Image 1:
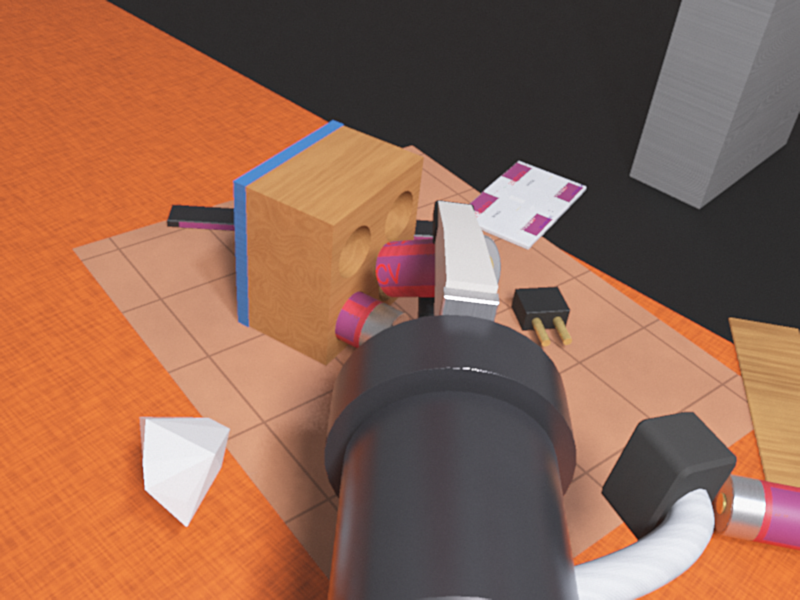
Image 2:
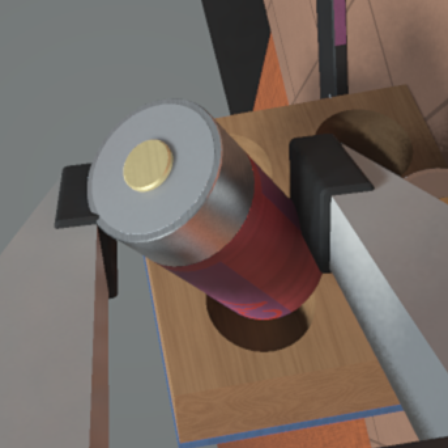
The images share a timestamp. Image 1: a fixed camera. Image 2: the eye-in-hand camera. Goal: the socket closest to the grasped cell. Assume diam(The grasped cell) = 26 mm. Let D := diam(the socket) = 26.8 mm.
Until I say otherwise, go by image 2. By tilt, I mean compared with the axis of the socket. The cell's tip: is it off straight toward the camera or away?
Away, by 13°.
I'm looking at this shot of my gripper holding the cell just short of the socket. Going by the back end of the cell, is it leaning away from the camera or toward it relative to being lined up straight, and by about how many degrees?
Toward the camera, 13°
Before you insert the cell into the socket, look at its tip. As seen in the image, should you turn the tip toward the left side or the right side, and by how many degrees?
The left side, 25 degrees
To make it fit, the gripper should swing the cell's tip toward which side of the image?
Left
